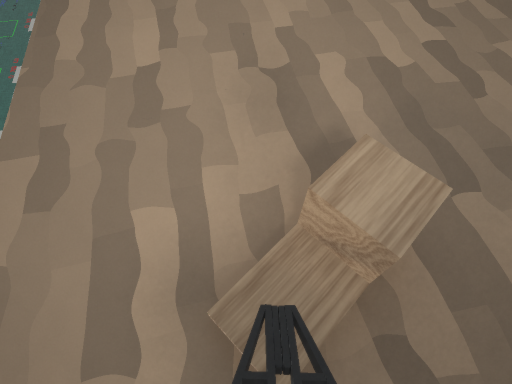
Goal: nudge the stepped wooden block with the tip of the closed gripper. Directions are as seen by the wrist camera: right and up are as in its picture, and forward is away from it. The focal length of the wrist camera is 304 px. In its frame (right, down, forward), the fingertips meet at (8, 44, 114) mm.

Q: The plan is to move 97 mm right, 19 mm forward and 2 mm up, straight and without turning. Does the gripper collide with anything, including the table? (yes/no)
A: no

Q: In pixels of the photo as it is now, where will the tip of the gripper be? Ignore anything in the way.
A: (496, 287)

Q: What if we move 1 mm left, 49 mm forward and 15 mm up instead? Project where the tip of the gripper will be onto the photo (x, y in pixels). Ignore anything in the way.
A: (268, 245)

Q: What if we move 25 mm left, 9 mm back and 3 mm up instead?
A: (207, 308)

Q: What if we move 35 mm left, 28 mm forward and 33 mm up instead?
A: (198, 214)
